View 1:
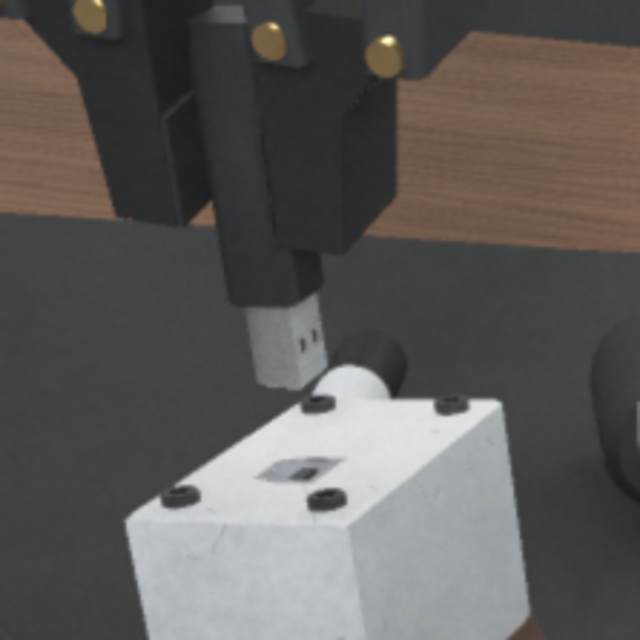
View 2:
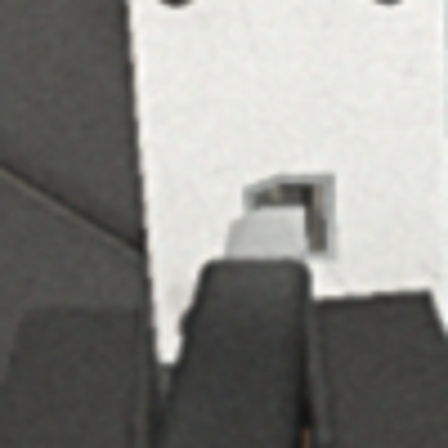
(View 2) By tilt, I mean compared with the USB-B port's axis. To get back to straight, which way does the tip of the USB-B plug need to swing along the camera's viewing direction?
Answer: Away from the camera
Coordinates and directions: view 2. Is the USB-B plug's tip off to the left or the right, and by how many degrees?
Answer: The left, 4°
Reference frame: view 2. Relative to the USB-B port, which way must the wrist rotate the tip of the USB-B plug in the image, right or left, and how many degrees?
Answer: Right, 4 degrees
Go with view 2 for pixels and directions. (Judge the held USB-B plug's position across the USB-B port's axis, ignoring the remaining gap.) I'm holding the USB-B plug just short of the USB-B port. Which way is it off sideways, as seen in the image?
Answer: Left.
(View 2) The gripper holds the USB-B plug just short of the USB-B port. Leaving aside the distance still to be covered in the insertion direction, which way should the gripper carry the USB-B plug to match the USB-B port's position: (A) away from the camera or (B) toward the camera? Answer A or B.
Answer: A
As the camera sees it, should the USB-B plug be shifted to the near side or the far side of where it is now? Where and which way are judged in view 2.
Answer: the far side
